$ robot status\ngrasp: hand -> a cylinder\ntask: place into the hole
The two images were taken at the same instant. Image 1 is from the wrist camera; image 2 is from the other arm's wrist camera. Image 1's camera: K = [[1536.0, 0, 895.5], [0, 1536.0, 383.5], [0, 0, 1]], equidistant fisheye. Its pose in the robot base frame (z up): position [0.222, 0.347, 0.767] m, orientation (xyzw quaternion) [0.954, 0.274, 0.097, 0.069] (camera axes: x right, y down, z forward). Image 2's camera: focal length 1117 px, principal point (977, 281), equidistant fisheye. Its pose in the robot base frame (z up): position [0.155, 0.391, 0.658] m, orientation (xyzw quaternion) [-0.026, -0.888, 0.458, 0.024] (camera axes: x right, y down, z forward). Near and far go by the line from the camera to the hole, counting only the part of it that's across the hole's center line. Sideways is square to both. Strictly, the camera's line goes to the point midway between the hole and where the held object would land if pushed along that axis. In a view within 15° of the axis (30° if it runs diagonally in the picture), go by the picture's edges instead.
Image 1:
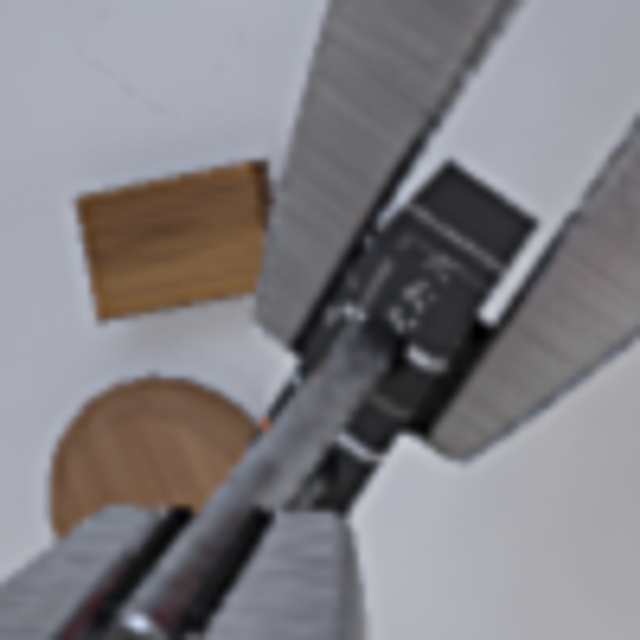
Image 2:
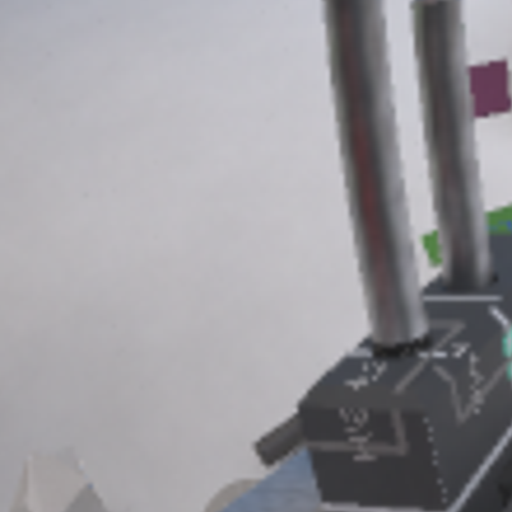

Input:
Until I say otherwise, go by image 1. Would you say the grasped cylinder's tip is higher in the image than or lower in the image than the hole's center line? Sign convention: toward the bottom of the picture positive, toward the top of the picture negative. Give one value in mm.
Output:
-1.9
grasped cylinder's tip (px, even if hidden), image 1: (376, 339)
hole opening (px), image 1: (381, 349)
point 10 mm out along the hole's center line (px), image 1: (355, 383)
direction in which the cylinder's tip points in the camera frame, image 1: [0.00, -0.40, 0.92]
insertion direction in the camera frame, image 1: [0.00, -0.40, 0.92]
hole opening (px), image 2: (400, 345)
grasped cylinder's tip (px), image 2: (400, 338)
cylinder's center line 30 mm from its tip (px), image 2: (357, 46)
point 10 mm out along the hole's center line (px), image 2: (384, 254)
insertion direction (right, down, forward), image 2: [0.00, 0.94, 0.35]
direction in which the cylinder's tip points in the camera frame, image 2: [0.00, 0.94, 0.35]
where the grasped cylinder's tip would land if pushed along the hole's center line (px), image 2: (403, 351)
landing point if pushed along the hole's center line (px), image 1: (380, 334)
